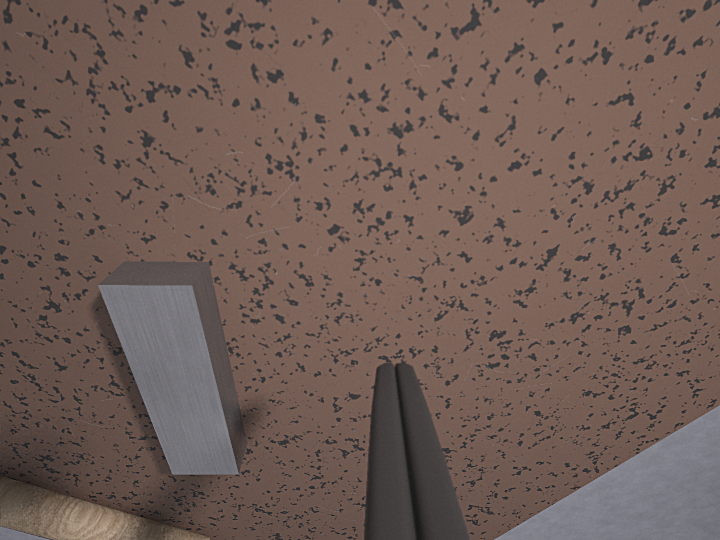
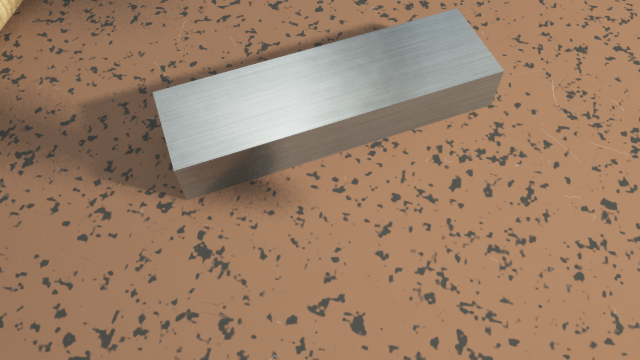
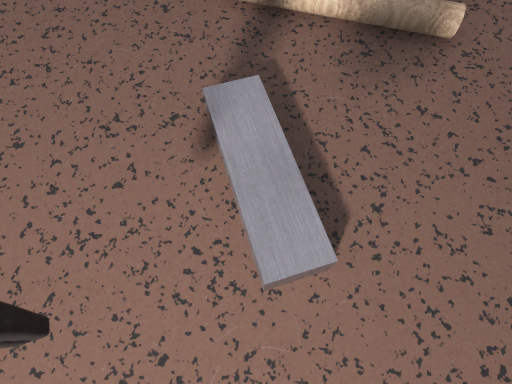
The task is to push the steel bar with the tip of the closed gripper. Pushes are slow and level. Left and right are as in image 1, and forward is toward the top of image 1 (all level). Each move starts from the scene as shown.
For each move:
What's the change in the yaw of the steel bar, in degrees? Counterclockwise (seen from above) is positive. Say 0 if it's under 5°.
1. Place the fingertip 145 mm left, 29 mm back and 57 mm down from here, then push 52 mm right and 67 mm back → 21
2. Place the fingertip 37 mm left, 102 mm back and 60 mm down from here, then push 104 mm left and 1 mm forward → -46
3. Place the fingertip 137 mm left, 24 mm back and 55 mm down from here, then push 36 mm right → -17
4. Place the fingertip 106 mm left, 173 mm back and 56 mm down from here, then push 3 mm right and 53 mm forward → 0
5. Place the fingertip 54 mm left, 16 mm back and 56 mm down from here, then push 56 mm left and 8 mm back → 26
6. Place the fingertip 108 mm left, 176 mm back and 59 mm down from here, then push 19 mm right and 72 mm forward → 6
